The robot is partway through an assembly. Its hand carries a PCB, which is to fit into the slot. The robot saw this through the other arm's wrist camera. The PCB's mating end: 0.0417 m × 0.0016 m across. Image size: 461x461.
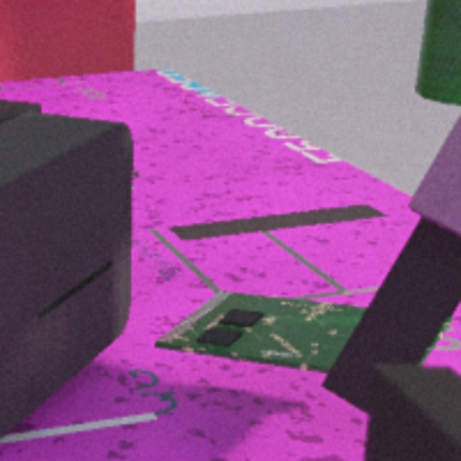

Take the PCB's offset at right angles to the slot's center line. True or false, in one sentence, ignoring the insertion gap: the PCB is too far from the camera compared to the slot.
True, it is too far from the camera.

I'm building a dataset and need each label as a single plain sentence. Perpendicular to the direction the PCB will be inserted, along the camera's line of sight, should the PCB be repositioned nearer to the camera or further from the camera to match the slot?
It should be repositioned nearer to the camera.

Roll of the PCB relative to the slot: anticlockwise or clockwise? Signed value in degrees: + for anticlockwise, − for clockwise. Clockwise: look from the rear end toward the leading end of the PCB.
-2

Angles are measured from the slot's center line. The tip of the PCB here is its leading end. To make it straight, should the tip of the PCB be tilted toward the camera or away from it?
The tip should be tilted 3° toward the camera.

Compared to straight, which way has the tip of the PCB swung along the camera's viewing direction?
Away from the camera

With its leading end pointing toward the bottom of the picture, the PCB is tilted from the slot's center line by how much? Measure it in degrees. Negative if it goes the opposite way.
+4

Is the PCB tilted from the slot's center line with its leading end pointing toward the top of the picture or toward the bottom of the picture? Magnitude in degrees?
4 degrees down

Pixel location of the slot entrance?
[77, 288]

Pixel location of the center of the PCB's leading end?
[189, 317]

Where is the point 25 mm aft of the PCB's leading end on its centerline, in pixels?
[279, 329]

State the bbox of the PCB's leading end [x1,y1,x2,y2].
[154, 290, 219, 347]

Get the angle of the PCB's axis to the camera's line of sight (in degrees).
67

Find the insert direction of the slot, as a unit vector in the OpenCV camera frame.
[-0.84, -0.20, 0.50]

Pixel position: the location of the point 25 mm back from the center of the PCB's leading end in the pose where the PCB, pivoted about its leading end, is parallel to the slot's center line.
[279, 336]

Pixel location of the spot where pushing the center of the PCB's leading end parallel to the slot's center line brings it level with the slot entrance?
[90, 296]

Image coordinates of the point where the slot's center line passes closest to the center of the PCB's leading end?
[178, 309]

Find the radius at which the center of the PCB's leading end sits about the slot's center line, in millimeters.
9
